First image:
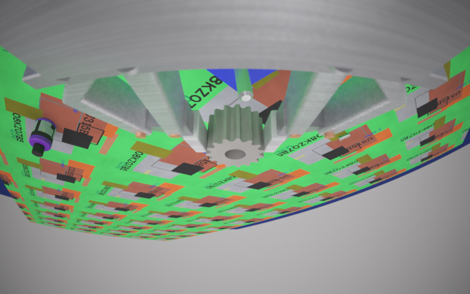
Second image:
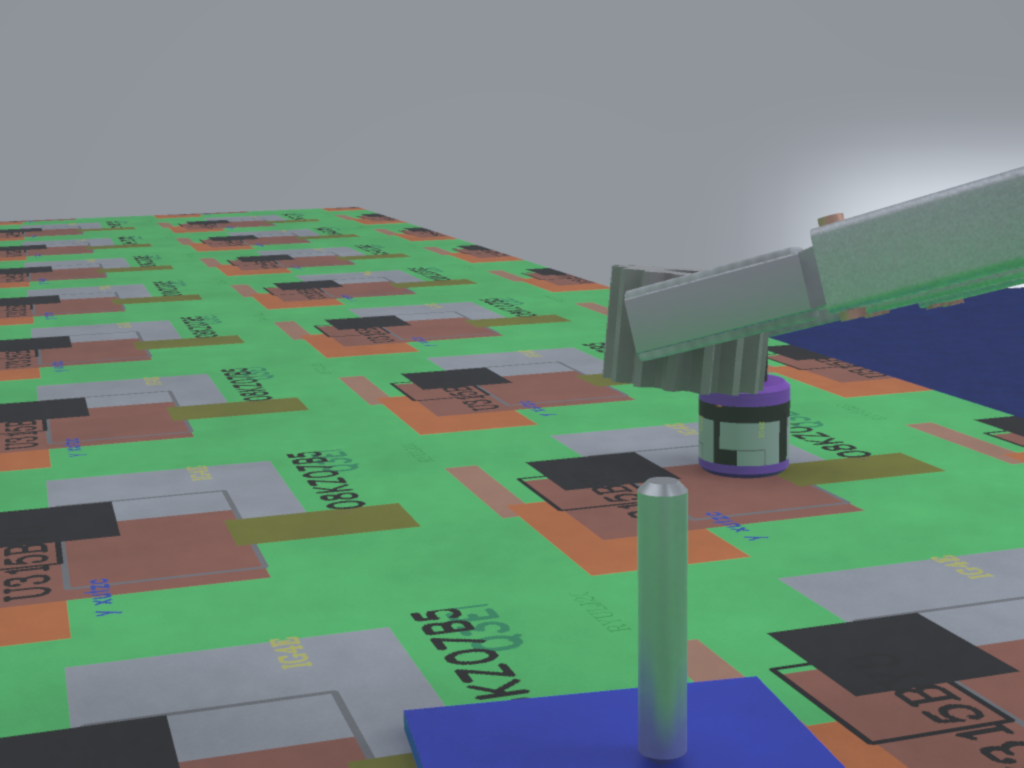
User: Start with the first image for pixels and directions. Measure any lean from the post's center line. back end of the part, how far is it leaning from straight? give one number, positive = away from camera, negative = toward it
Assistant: -4°

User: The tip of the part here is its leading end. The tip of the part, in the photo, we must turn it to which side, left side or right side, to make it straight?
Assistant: left

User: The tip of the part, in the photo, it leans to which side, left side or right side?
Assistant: right

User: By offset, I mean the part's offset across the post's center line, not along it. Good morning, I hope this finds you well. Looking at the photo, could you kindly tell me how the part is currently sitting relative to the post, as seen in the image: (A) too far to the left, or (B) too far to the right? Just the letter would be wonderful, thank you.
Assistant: A

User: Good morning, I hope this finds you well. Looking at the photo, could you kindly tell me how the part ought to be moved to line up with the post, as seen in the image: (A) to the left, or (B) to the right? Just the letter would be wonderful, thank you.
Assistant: B

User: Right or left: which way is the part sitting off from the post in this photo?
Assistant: left

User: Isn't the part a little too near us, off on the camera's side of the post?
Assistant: Yes

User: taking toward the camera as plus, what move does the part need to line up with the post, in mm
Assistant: -1.5 mm

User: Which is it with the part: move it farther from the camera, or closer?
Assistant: Move it farther from the camera, 1.5 mm.
